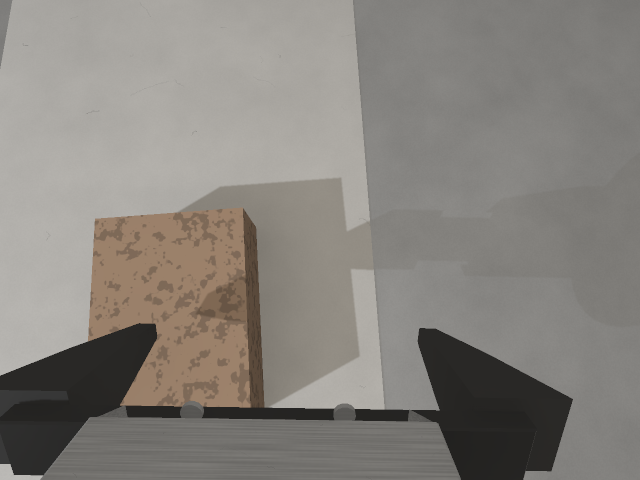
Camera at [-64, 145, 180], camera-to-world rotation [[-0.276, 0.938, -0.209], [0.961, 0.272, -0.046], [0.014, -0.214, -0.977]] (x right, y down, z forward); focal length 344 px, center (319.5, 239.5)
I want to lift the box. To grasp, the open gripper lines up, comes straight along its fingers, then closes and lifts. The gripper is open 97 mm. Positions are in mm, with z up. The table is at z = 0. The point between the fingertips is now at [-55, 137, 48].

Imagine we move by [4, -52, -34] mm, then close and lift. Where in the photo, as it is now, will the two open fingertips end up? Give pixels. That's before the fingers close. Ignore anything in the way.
[81, 305] and [288, 308]

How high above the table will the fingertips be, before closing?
14 mm

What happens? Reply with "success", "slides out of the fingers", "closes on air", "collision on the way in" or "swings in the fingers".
success
